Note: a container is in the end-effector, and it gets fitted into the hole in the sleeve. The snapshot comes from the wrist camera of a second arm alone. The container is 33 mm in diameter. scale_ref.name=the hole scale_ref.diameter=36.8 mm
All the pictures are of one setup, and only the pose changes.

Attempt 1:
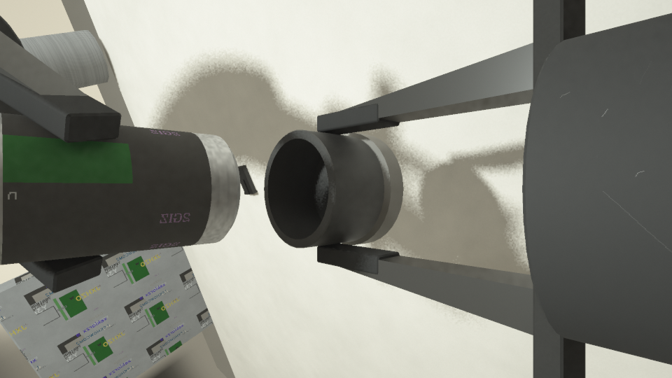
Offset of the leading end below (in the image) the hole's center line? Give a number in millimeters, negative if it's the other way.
0.0
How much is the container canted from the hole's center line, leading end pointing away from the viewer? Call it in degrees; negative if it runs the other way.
0
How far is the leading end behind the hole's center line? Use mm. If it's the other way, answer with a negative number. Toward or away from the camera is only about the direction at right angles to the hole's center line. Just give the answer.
0.0
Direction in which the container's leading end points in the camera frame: [0.73, 0.00, 0.68]

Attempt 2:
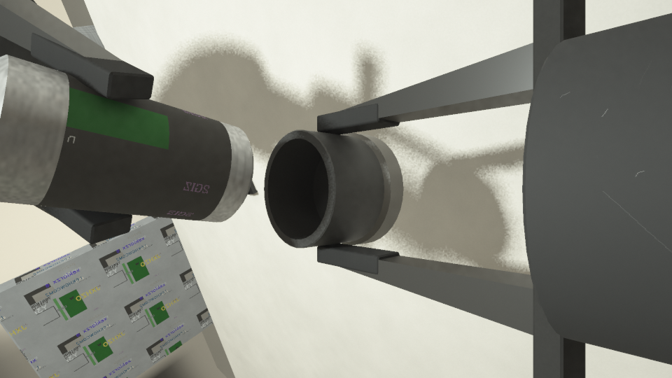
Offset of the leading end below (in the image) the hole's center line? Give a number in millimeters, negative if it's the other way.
-4.7
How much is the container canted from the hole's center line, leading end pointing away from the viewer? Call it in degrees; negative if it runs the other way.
+5
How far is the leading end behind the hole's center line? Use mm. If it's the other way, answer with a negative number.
+8.9
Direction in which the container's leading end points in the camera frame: [0.67, 0.15, 0.73]

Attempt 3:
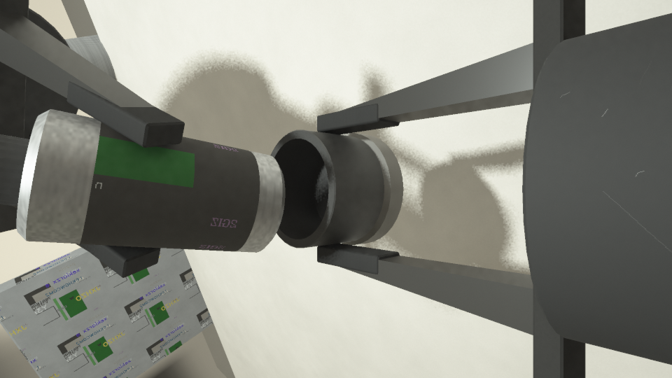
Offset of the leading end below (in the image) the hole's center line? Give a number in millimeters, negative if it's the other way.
+5.0
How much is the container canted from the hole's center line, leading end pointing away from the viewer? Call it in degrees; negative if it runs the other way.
-8
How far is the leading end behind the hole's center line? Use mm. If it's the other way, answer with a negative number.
-0.3
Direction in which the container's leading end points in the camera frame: [0.81, 0.14, 0.57]

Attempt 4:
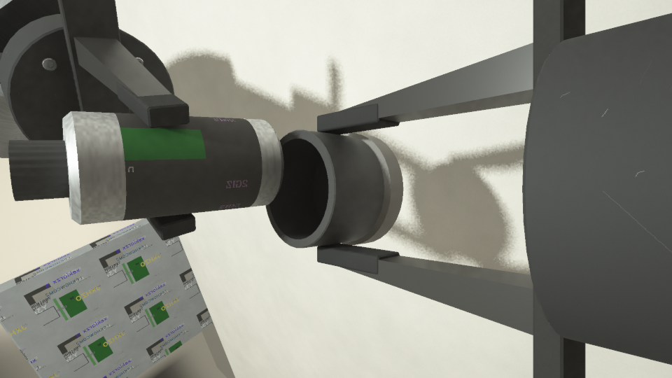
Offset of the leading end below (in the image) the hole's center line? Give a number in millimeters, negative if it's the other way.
-9.5
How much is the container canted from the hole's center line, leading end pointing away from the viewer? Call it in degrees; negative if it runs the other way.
-6
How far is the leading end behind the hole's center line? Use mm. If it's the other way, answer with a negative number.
+15.6
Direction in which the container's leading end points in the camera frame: [0.80, -0.07, 0.60]

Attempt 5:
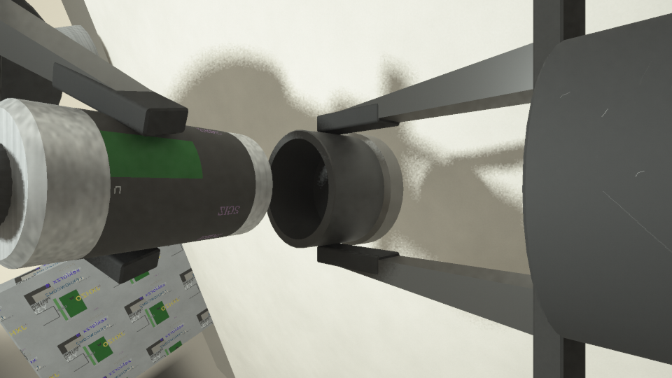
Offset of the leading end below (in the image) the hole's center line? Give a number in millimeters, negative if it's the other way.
-1.5
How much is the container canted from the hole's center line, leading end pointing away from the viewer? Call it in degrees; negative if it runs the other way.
+16
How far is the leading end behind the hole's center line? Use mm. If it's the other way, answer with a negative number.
+3.2
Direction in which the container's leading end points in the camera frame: [0.51, -0.01, 0.86]

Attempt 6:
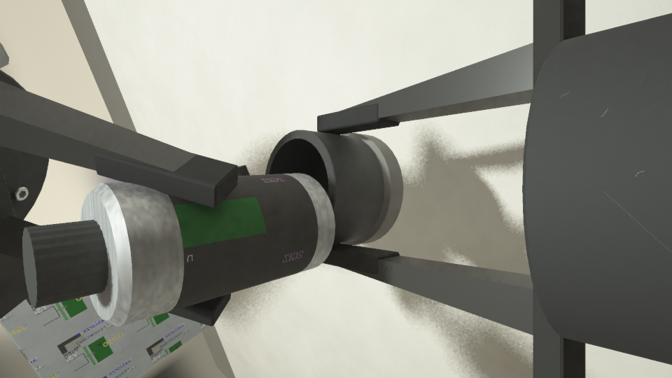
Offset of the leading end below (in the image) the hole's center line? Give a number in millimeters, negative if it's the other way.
+11.3
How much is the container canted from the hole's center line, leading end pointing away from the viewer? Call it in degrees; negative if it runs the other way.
+3
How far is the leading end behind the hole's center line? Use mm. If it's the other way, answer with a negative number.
-7.0
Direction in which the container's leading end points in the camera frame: [0.69, -0.07, 0.72]
